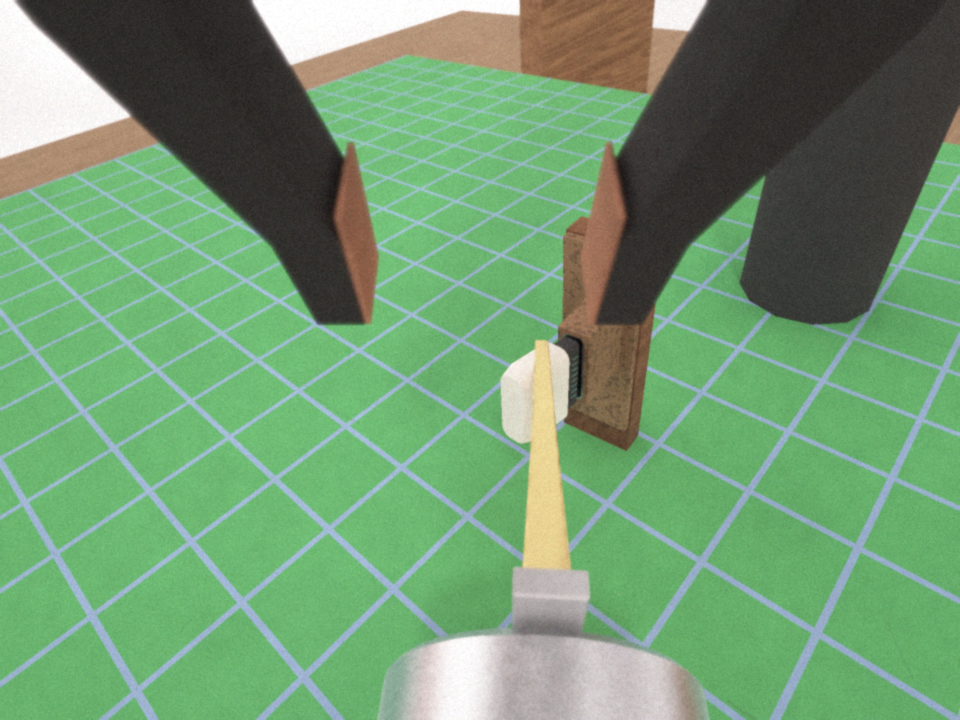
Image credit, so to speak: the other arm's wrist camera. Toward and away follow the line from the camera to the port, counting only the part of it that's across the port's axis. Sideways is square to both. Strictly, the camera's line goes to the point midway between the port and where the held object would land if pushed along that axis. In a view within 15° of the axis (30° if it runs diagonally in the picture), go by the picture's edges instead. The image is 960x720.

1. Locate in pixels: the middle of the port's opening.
(572, 367)
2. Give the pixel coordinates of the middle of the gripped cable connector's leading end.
(570, 370)
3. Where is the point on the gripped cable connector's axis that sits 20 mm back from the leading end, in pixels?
(535, 394)
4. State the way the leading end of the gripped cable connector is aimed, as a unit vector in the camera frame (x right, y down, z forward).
[0.72, -0.43, 0.55]
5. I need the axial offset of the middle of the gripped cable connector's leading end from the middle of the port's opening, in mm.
2.1
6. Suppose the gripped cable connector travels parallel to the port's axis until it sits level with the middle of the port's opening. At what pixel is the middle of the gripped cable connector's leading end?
(573, 367)
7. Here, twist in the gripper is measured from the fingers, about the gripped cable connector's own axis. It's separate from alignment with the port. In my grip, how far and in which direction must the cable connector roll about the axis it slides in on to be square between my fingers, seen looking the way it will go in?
8° clockwise
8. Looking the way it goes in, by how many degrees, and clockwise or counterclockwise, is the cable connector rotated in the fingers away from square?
It's rotated 8° counterclockwise away from square.
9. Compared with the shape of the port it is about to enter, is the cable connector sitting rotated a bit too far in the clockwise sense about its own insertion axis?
No
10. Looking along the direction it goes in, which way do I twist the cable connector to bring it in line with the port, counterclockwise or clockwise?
Twist it 3° clockwise.
